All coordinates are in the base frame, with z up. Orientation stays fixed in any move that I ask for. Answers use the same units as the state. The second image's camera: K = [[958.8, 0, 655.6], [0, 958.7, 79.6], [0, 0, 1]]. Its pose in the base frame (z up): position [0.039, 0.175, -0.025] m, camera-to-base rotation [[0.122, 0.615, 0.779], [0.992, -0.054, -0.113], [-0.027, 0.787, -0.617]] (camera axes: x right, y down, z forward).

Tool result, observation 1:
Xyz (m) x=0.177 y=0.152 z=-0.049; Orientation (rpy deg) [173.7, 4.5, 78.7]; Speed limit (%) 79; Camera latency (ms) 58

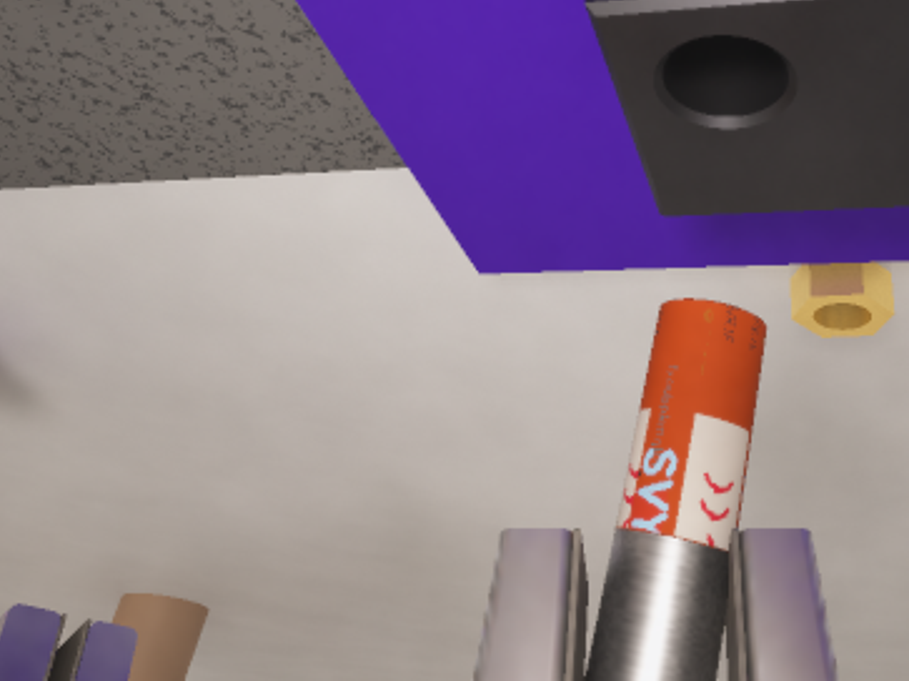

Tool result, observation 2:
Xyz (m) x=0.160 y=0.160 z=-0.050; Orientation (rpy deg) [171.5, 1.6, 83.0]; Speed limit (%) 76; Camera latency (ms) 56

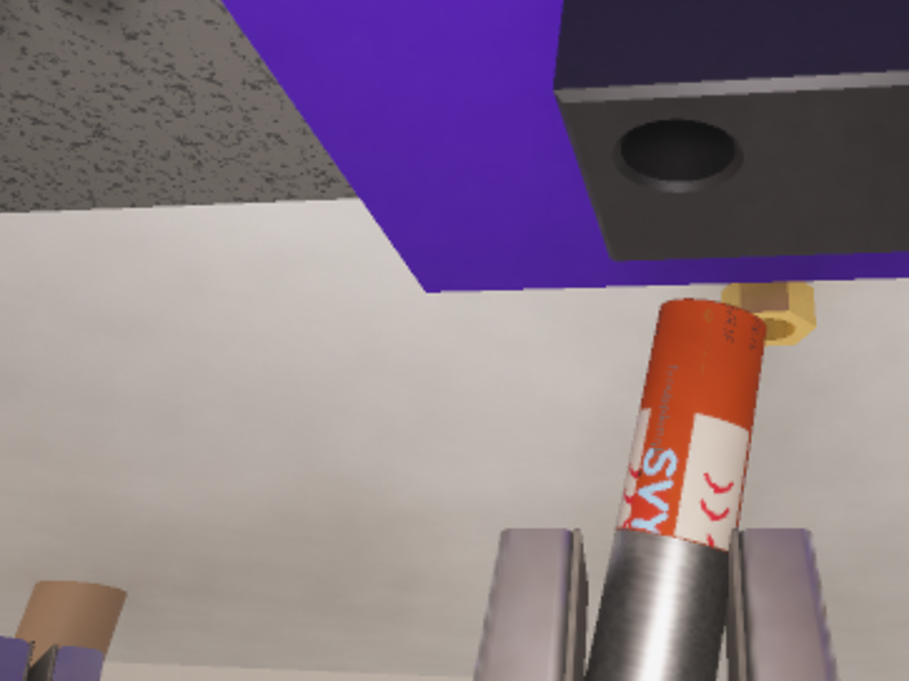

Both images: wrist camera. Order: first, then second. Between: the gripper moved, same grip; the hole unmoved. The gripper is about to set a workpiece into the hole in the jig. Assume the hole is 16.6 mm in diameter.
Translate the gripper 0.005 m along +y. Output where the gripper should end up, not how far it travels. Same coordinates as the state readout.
x=0.160 y=0.165 z=-0.050
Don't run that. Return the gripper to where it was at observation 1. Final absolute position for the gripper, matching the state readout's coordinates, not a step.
x=0.177 y=0.152 z=-0.049
